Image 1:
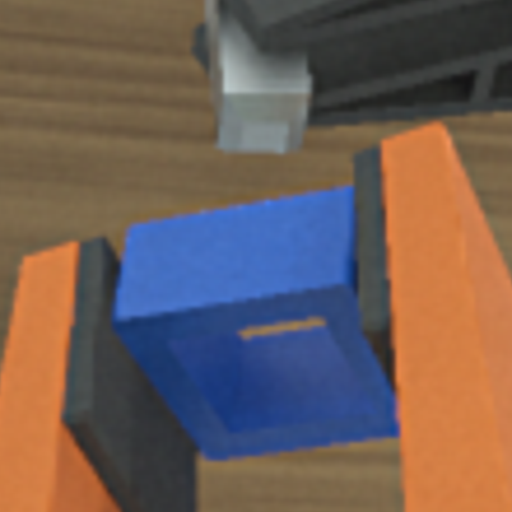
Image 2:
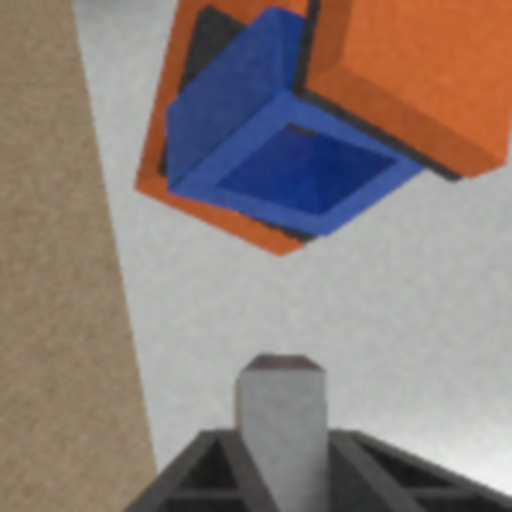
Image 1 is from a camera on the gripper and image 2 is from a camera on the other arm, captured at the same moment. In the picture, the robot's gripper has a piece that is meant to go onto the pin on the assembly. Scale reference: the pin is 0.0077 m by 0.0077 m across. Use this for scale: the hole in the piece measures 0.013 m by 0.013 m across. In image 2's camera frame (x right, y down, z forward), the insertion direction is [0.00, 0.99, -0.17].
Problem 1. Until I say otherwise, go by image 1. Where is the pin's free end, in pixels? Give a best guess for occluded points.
[264, 137]
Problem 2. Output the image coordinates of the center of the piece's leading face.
[285, 280]
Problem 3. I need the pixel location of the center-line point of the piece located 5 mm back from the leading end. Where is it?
[279, 328]
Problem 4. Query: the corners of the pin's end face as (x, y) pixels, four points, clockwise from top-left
[244, 122], [289, 122], [284, 152], [239, 151]
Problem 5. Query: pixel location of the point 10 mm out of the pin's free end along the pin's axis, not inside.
[273, 225]
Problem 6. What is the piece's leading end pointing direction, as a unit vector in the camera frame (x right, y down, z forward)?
[0.10, -0.78, 0.61]
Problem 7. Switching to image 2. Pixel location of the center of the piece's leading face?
[305, 172]
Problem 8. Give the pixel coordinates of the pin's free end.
[277, 358]
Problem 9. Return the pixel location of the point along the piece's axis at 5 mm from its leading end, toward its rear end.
[302, 130]
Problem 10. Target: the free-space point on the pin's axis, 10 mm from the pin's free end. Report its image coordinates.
[274, 255]
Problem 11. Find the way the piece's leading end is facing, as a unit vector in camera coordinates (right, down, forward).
[0.01, 0.94, -0.34]
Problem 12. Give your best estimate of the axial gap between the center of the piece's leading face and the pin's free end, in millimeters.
18.5 mm
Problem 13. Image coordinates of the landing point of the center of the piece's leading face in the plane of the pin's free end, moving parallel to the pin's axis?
[313, 358]
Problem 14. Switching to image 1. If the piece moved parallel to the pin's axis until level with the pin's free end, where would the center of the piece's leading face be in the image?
[268, 112]
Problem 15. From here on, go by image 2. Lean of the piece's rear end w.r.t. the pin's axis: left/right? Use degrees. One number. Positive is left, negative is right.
1.6
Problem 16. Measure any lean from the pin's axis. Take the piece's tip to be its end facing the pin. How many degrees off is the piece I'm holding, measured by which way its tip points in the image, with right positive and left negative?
1.6°
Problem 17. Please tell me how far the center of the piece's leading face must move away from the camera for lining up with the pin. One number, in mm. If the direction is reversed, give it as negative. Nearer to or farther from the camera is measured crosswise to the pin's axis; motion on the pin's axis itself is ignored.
-0.5
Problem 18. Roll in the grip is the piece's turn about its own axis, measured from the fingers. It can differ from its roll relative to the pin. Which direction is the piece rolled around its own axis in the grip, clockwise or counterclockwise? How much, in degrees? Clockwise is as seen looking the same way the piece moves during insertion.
Clockwise, 0.5 degrees
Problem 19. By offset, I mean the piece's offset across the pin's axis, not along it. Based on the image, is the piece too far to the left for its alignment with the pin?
No
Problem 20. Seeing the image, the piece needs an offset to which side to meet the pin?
The left
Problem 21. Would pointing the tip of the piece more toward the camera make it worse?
Yes
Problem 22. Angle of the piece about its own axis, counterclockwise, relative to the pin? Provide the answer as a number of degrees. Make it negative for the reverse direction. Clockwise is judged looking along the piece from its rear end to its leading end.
28.0
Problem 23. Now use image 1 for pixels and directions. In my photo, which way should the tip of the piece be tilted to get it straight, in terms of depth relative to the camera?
Toward the camera
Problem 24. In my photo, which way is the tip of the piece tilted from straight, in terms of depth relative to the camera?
Away from the camera
